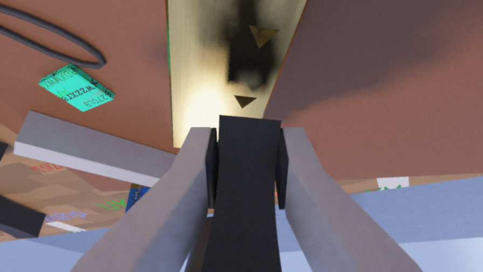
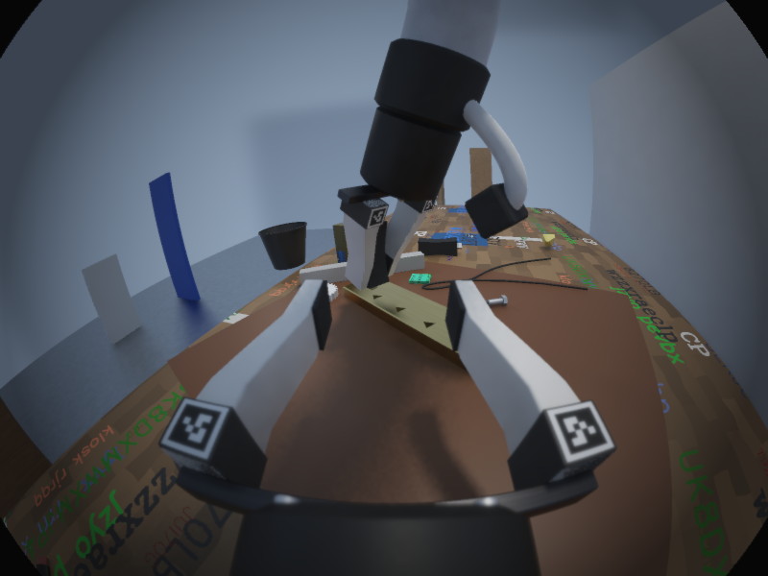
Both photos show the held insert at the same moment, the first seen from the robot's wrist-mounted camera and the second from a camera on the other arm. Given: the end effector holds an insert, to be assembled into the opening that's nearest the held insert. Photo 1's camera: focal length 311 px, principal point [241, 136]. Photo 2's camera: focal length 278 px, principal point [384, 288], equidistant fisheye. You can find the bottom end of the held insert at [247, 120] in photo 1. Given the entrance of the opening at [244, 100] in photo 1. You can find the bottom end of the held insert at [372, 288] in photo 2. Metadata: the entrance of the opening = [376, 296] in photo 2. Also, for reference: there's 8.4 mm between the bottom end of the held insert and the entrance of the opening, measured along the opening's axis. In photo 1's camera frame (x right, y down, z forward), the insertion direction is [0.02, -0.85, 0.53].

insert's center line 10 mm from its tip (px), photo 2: [371, 279]
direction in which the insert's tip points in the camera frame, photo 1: [0.06, -0.83, 0.56]
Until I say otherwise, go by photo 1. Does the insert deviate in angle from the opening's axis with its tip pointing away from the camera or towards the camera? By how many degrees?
away, 2°
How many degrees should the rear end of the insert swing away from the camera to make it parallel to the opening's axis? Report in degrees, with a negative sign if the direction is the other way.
2
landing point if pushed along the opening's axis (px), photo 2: [372, 296]
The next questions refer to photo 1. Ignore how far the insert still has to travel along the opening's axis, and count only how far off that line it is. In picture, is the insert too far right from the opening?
Yes
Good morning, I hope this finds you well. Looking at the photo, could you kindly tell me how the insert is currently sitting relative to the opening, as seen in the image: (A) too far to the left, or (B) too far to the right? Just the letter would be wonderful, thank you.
B
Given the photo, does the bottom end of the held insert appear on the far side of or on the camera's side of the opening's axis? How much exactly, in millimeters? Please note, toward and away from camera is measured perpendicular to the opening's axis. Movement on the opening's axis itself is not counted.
far side, 3 mm
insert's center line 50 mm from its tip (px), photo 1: [241, 241]
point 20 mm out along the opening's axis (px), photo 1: [243, 140]
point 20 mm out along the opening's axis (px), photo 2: [374, 277]
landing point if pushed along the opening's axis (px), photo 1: [248, 105]
